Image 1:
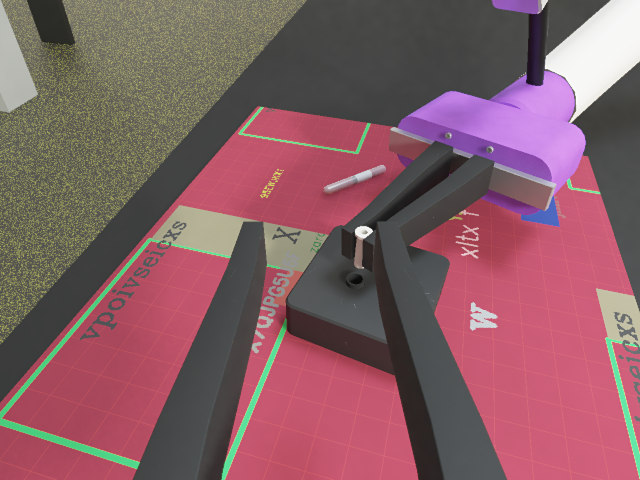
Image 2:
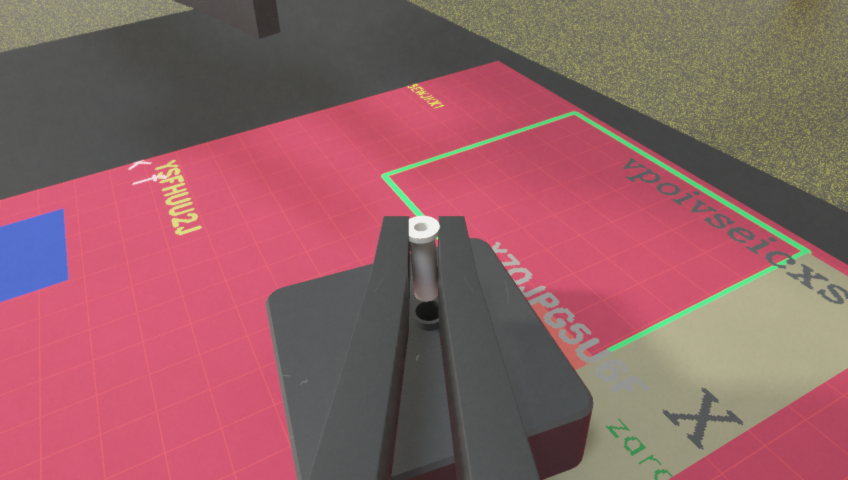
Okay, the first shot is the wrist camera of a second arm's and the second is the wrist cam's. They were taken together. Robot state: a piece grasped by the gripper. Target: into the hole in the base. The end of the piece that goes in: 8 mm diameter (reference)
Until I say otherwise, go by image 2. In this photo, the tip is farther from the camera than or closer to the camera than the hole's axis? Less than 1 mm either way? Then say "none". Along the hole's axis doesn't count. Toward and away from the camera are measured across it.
Closer
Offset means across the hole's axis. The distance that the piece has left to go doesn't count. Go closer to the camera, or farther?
Farther.
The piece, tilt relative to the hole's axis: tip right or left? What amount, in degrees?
0 degrees
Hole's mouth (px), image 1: [355, 278]
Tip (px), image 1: [360, 264]
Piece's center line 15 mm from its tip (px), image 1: [362, 247]
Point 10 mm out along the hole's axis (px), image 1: [356, 268]
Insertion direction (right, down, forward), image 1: [-0.03, 0.75, 0.66]
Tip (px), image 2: [426, 292]
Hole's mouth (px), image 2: [429, 310]
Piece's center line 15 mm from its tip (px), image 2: [423, 258]
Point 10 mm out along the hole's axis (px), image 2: [427, 289]
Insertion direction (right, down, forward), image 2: [0.06, 0.78, 0.63]
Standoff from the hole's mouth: 11.5 mm
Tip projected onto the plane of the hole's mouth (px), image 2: [428, 317]
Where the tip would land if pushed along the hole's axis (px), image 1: [358, 276]
